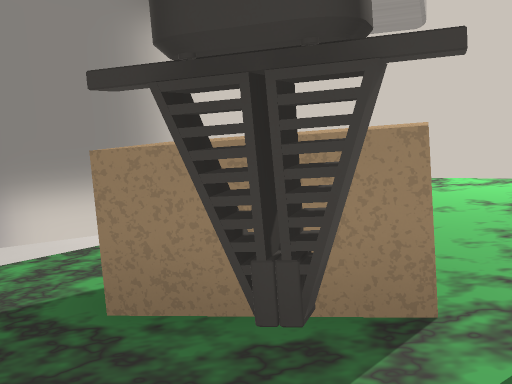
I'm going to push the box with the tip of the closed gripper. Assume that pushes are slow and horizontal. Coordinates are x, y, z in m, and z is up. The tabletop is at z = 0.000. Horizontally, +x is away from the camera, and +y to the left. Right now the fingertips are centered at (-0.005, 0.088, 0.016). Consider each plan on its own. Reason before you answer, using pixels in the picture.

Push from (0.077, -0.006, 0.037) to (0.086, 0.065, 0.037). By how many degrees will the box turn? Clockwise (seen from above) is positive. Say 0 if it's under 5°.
Center of mass: (276, 213)
Path: (489, 193) to (324, 204)
Looking along the push, its line passes 0.002 m right of the center of mass.
That leaves almost no lever to turn it.
Answer: 0

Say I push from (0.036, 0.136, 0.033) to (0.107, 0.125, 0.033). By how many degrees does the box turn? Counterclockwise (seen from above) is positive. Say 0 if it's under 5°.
Center of mass: (276, 213)
Path: (147, 249) to (195, 218)
Looking along the push, its line passes 0.041 m left of the center of mass.
Pushing on the left turns it clockwise.
Answer: -34
